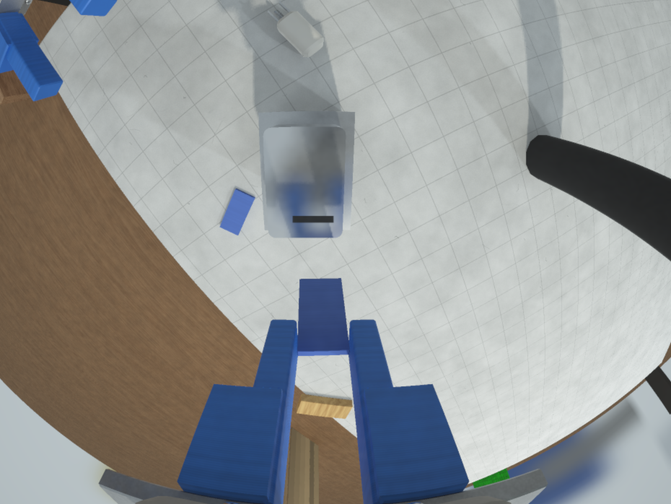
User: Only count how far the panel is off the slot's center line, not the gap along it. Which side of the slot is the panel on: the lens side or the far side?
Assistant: the far side
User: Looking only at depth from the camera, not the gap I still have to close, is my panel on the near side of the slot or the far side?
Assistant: It's on the far side.
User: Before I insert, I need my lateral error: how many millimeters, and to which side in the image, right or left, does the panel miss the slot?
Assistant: 4.2 mm, right
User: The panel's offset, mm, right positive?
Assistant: 4.2 mm
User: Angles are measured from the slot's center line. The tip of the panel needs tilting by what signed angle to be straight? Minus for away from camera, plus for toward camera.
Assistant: -9°
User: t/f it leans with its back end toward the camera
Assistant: false
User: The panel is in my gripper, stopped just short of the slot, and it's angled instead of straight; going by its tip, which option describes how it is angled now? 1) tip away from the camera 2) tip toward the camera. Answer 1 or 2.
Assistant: 2
